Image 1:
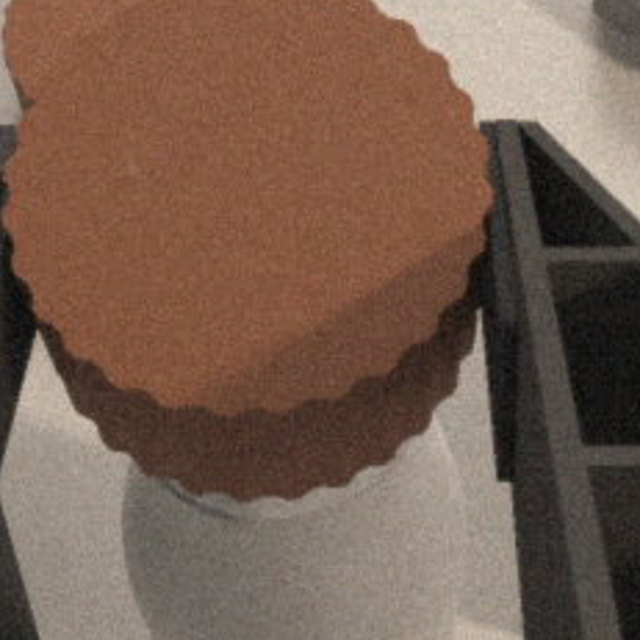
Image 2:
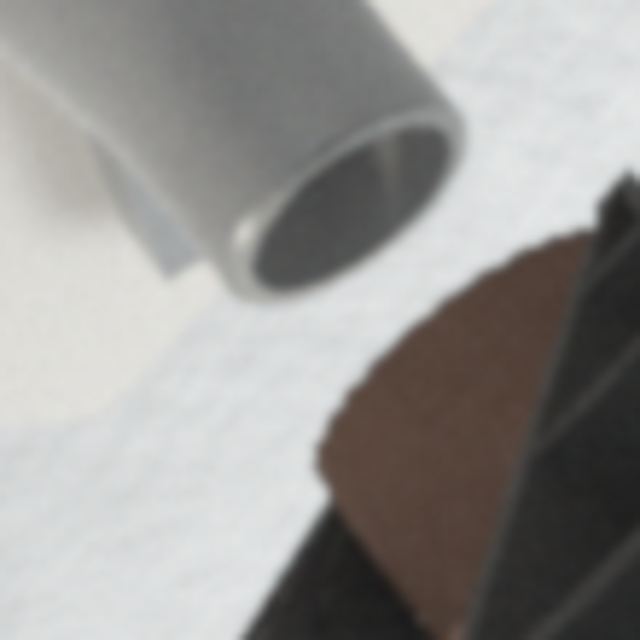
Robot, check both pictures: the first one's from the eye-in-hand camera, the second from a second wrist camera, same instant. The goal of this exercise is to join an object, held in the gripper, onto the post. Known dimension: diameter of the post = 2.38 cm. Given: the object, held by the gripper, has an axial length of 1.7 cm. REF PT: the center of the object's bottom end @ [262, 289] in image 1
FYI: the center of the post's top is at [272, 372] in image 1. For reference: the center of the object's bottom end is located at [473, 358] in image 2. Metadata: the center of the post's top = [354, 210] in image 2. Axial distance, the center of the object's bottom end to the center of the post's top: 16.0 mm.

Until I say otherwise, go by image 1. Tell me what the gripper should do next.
It's lined up and straight, so push it straight on.
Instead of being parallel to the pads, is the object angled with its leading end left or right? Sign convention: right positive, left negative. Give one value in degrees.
0
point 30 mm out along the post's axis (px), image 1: [249, 208]
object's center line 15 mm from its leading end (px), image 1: [250, 198]
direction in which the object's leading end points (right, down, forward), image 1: [0.00, 0.47, 0.88]
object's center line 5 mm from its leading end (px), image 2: [511, 405]
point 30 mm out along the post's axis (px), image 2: [582, 494]
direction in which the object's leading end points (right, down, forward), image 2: [-0.62, -0.73, 0.28]
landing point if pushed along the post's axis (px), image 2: [355, 211]
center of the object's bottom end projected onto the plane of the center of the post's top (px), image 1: [273, 369]
